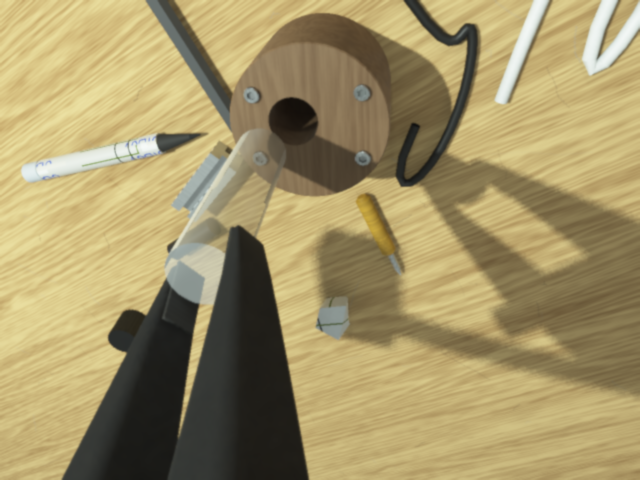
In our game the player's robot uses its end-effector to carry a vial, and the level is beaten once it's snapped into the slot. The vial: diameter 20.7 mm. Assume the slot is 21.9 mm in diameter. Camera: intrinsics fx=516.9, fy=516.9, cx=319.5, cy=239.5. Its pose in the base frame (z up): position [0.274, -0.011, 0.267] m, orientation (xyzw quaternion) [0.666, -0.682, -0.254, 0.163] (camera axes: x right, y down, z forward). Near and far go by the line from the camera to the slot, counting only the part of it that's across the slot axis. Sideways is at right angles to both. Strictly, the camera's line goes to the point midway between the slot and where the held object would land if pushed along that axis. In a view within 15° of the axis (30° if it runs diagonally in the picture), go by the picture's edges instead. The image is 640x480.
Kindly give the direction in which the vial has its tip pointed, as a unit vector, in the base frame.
[-0.04, 0.03, -1.00]
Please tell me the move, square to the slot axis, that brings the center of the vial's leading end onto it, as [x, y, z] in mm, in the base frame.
[6.3, -11.1, 0.0]
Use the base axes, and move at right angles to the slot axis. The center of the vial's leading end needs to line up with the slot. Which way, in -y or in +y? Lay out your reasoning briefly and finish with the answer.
Move right ≈ 6.7 mm, along [-0.48, -0.88, 0.00]
Move away from the camera ≈ -10.9 mm, along [-0.88, 0.48, 0.00]
y: 6.7 × -0.88 + -10.9 × 0.48 = -11.1 mm
Answer: -y
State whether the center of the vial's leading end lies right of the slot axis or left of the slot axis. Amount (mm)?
left, 6.7 mm
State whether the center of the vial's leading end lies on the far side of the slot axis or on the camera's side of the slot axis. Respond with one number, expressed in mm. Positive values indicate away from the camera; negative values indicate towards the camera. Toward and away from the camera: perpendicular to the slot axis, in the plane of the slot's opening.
10.9
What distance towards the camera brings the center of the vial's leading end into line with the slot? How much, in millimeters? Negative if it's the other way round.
10.9
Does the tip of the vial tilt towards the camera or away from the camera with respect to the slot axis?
away
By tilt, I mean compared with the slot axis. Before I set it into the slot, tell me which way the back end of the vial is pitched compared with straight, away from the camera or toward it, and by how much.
Toward the camera by 3°
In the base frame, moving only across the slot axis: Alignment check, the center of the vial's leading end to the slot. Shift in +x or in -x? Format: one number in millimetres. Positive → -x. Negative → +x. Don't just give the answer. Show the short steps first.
Move right ≈ 6.7 mm, along [-0.48, -0.88, 0.00]
Move away from the camera ≈ -10.9 mm, along [-0.88, 0.48, 0.00]
x: 6.7 × -0.48 + -10.9 × -0.88 = 6.4 mm
Answer: -6.4
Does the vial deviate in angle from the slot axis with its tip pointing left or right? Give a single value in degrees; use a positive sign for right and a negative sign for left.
0
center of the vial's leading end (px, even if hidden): (262, 151)
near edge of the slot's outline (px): (303, 100)
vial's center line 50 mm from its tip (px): (234, 208)
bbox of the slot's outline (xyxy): [268, 97, 318, 145]
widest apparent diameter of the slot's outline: 51 px
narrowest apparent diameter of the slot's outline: 47 px
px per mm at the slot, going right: 2.3
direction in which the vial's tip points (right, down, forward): [0.09, -0.53, 0.84]
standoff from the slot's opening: 16.3 mm
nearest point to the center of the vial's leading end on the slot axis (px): (286, 137)
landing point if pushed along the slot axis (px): (269, 135)
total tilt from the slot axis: 3°
